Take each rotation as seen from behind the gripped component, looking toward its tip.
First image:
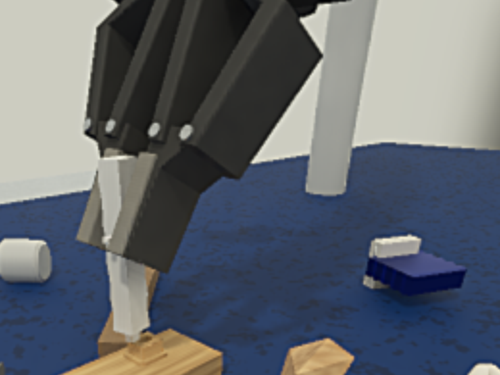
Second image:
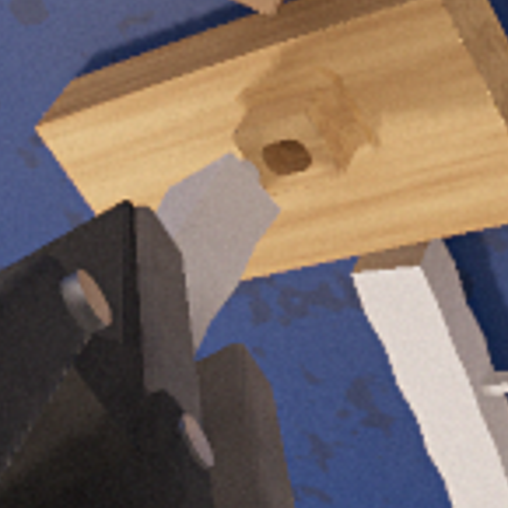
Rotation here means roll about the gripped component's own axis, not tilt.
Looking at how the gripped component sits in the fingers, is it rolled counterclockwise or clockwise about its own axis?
Counterclockwise
